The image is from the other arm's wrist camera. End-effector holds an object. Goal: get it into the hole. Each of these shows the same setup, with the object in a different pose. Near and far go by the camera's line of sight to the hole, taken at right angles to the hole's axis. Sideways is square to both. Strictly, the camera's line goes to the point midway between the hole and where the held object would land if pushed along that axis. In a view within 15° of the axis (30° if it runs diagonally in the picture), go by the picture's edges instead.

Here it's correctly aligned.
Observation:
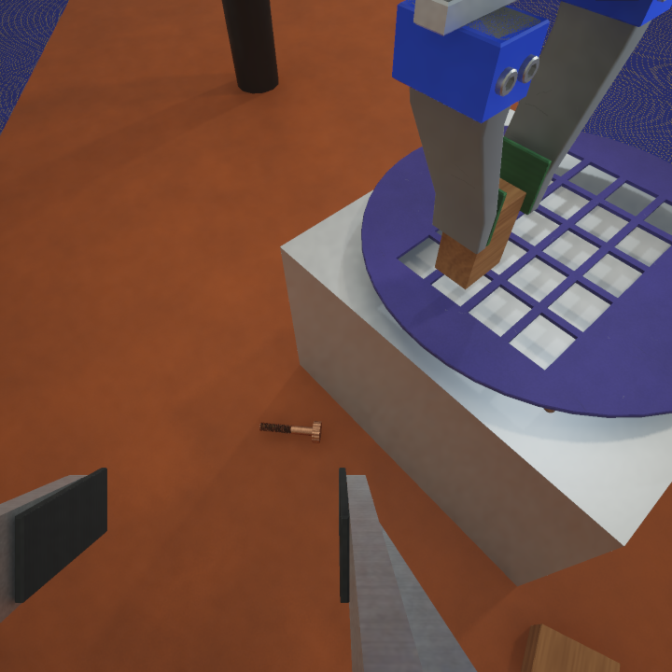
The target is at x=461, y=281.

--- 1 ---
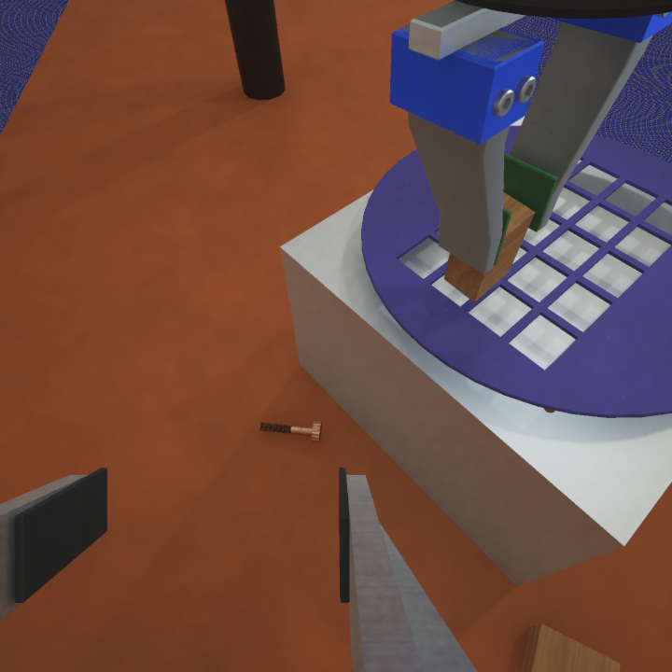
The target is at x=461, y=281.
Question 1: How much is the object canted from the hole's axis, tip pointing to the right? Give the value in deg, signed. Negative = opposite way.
0

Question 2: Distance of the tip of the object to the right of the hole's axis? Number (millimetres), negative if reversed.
5.3

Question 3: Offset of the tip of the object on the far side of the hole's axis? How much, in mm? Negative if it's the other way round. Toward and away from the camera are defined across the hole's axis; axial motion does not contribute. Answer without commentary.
-1.6

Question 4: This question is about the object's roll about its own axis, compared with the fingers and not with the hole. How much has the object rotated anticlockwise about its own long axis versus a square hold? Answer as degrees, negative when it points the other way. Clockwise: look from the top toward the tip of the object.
0

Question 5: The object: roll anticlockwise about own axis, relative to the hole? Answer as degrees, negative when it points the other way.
0

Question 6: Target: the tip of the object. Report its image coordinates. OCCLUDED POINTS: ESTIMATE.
x=476, y=276

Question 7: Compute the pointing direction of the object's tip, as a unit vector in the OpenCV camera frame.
[0.08, 0.46, 0.88]

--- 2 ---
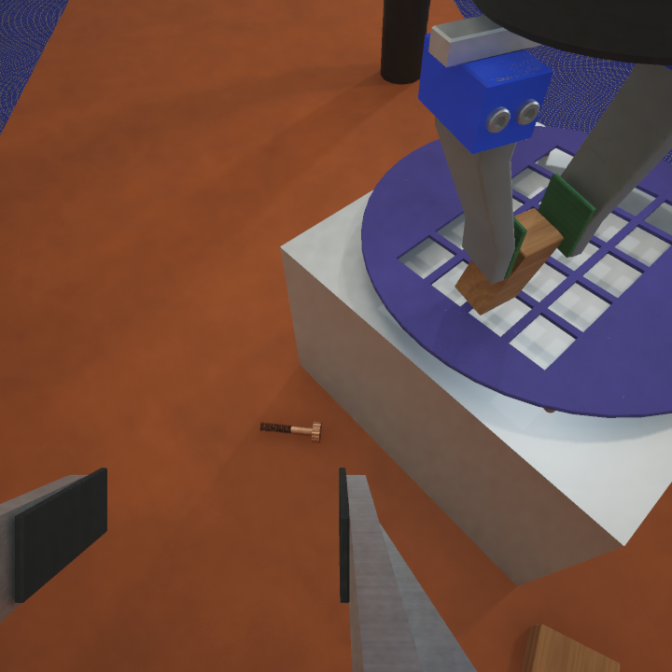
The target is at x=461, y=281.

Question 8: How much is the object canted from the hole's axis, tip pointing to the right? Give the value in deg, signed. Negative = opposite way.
-11

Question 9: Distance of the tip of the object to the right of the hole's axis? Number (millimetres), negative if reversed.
11.2

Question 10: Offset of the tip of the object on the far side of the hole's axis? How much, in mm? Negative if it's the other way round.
-4.9

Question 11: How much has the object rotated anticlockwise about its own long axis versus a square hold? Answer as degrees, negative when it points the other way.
11

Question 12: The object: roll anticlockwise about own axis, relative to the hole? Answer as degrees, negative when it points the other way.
-8

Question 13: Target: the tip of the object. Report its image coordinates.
x=485, y=292

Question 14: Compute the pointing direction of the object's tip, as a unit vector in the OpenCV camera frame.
[-0.17, 0.52, 0.84]

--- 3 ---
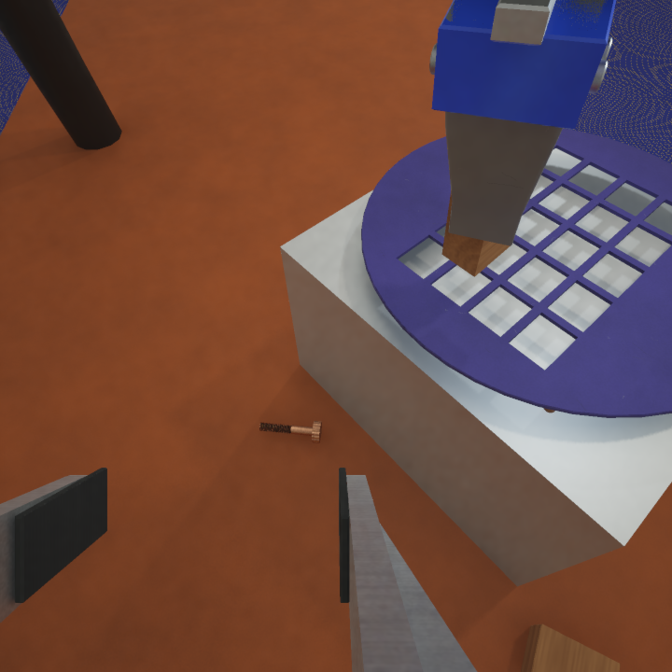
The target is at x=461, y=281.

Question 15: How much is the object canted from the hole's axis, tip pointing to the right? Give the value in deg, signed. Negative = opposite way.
3

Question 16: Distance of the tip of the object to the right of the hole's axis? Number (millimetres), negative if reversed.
1.9

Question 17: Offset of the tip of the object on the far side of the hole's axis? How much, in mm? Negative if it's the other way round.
-0.9

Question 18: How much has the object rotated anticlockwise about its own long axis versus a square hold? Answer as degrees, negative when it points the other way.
-27

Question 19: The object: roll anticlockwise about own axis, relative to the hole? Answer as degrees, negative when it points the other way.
0

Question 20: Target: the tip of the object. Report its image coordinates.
x=476, y=250

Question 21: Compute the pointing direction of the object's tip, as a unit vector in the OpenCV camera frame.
[0.10, 0.51, 0.85]

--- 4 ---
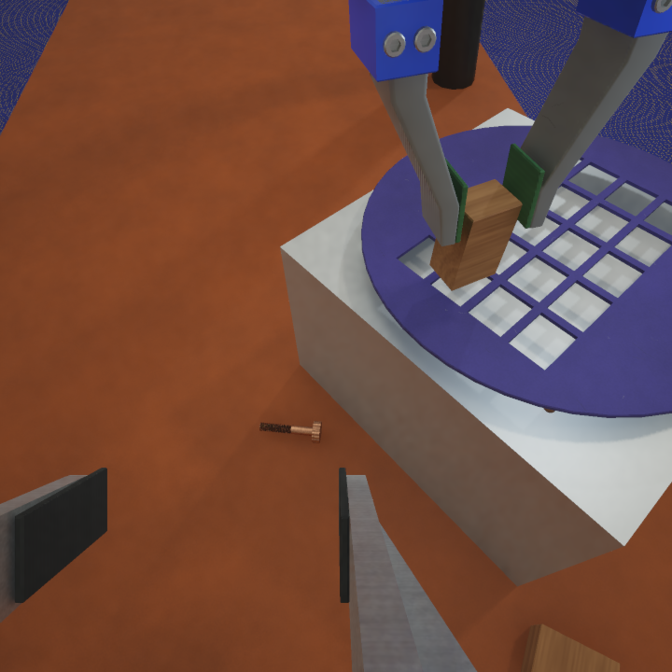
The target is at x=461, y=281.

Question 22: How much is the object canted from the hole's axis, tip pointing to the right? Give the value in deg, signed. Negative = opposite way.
-1

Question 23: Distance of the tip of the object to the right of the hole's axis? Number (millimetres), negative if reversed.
-1.5

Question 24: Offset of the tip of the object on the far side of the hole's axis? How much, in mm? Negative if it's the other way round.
-1.2

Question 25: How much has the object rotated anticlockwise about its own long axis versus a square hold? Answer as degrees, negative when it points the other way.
13

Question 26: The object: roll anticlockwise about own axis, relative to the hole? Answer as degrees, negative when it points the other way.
-15

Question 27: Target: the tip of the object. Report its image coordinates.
x=461, y=270

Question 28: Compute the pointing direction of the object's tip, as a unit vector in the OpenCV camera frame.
[0.00, 0.58, 0.81]

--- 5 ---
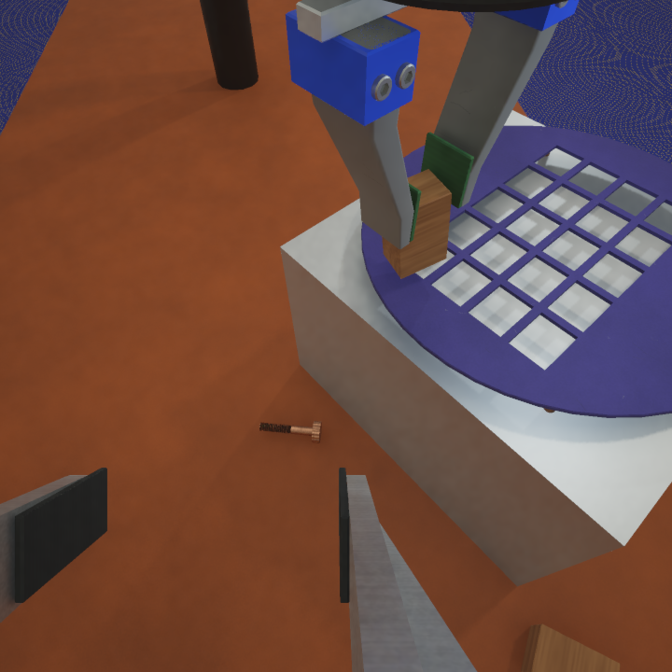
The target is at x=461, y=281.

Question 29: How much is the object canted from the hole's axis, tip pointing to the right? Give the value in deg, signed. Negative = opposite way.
6

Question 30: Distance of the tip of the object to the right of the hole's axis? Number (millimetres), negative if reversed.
-23.6

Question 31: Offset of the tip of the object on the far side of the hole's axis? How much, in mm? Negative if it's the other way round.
2.8

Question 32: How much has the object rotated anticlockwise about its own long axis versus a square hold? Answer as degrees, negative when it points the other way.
-18

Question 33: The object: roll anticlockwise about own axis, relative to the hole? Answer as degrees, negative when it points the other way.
-17

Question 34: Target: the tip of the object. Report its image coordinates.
x=414, y=257

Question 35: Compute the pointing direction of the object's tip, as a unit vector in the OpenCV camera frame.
[0.14, 0.53, 0.84]

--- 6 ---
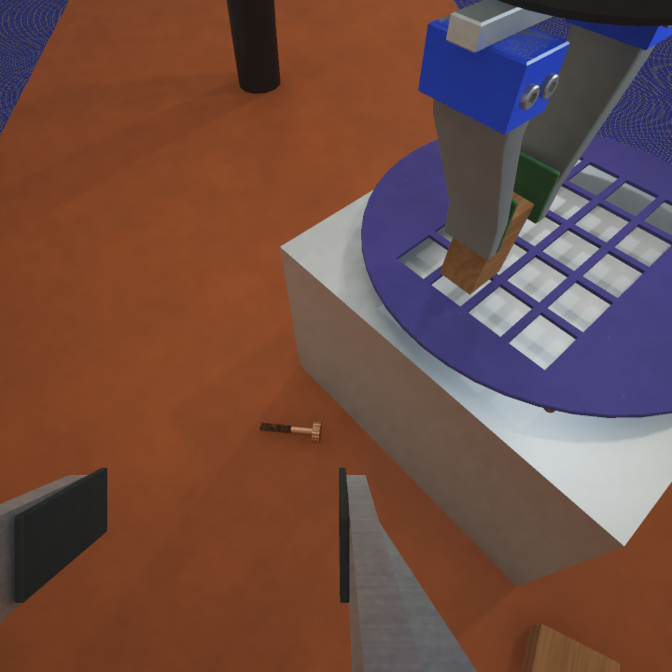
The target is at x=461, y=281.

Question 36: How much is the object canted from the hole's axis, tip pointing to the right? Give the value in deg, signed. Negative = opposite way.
-5

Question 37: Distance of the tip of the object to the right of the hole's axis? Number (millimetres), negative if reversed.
2.0

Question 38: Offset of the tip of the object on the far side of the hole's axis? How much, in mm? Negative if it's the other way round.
3.6

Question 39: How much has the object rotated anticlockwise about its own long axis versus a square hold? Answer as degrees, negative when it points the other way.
2

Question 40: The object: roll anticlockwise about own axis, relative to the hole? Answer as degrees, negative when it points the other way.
2

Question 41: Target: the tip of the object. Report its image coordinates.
x=469, y=272

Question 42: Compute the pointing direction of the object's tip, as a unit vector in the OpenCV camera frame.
[-0.09, 0.59, 0.80]

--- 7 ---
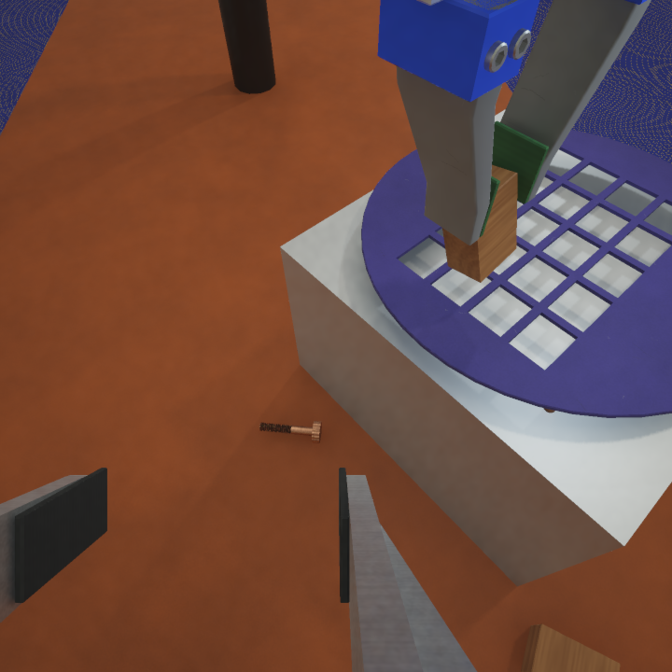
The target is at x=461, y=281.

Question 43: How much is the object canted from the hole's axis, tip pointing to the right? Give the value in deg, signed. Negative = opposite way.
15

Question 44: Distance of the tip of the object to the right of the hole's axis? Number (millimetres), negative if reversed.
5.1

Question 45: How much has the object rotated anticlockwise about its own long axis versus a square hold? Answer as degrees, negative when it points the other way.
-1

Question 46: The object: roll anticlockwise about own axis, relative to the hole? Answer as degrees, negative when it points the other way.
0

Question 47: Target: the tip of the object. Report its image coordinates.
x=481, y=258

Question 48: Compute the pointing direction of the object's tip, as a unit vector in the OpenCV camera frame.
[0.29, 0.58, 0.76]
